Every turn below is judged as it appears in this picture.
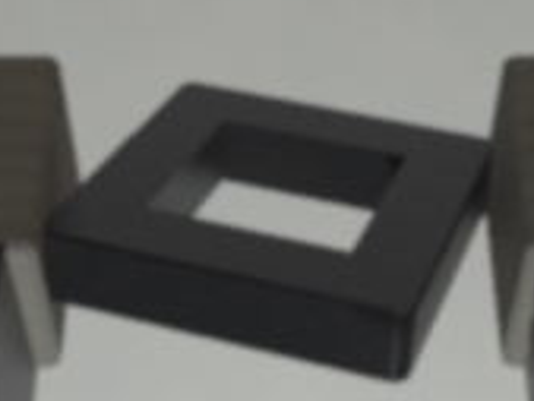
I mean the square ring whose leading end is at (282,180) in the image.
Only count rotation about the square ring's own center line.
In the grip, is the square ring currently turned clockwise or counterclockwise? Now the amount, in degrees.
19° clockwise
